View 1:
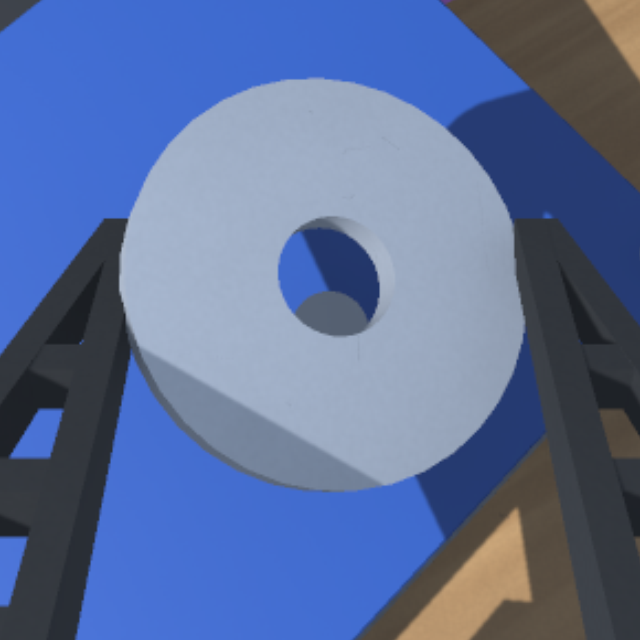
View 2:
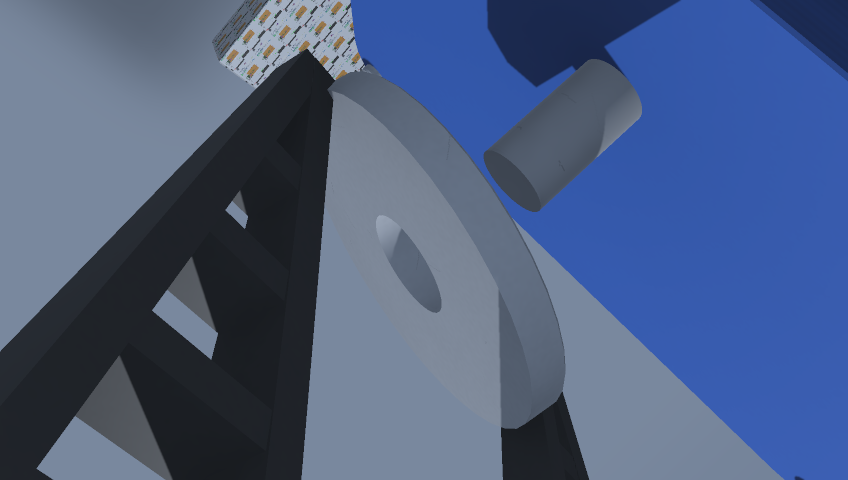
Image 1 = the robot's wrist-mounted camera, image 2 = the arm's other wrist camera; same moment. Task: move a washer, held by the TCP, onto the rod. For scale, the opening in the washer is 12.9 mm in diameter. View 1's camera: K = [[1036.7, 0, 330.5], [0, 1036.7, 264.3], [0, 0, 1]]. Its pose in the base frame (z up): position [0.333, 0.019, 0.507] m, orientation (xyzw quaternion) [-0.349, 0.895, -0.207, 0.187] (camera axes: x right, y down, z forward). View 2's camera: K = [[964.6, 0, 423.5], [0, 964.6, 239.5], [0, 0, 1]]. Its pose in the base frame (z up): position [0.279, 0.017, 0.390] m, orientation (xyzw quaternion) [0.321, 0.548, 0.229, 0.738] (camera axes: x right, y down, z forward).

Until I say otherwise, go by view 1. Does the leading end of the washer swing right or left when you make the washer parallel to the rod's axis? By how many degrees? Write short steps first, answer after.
Leading end at x=324, y=284
10 mm back along its center line: x=353, y=264
If it were straight, that would be at x=335, y=264
The difference has a component of 19.2 px right
At about 9.95 px/mm, that's 19.2 / 9.95 = 1.9 mm
Its rear end leans asin(1.9 / 10) = 11° that way, so its leading end points left
Answer: Right, 11°
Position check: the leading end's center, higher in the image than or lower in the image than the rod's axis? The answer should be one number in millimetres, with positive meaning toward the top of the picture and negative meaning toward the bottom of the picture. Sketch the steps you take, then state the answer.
Leading end at x=324, y=284, rod at x=330, y=329
Gap along the axis ≈ 10.2 mm
Pushed straight on, it lands at x=314, y=302
Its miss has a component of 26.1 px toward the top of the picture
Scale that way ≈ 8.34 px/mm
Offset = 26.1 / 8.34 = 3.1 mm
Answer: 3.1
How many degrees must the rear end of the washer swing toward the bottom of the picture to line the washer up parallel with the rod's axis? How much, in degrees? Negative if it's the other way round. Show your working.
Leading end at x=324, y=284
10 mm back along its center line: x=353, y=264
If it were straight, that would be at x=335, y=264
The difference has a component of 1.0 px toward the top of the picture
At about 9.76 px/mm, that's 1.0 / 9.76 = 0.1 mm
Its rear end leans asin(0.1 / 10) = 1° that way, so its leading end points toward the bottom of the picture
Answer: 1
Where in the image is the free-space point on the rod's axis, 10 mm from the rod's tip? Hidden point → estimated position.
x=340, y=313
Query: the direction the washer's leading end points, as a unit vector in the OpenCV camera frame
[-0.30, 0.23, 0.93]
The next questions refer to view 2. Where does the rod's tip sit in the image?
x=511, y=181
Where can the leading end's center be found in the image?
x=440, y=243
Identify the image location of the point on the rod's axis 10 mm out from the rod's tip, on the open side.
x=448, y=238
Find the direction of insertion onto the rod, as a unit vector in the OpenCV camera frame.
[0.72, -0.65, 0.22]
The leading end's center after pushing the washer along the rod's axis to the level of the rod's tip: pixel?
x=503, y=187
